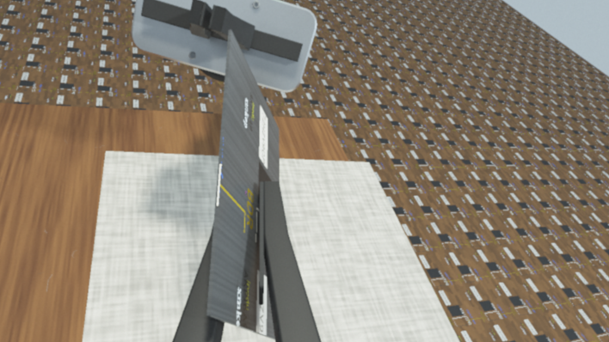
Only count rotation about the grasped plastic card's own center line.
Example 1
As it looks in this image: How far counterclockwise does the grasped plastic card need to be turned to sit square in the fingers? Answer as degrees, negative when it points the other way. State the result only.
-18.7
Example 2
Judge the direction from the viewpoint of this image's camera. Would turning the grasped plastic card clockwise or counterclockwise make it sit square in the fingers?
clockwise
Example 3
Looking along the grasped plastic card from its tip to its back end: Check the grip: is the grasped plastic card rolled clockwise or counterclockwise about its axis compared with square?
clockwise
